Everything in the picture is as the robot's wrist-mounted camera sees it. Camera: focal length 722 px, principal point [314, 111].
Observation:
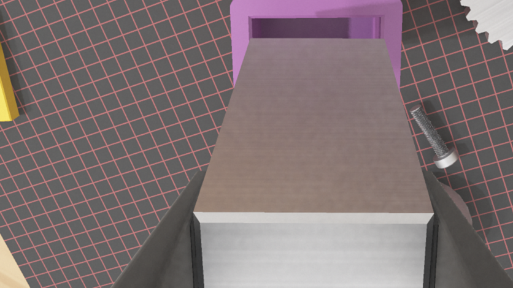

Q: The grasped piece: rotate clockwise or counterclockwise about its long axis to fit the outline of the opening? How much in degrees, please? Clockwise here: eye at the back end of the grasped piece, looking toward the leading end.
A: 0.4° counterclockwise
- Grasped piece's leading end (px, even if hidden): [317, 78]
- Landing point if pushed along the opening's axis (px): [316, 60]
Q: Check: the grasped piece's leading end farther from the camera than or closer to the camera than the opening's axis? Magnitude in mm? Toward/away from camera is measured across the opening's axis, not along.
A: 0 mm
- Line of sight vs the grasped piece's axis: 19.5°
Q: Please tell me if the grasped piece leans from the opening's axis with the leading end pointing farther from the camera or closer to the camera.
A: Closer
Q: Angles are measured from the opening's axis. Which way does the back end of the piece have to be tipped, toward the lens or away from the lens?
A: Toward the lens
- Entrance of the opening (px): [316, 61]
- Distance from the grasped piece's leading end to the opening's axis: 0 mm
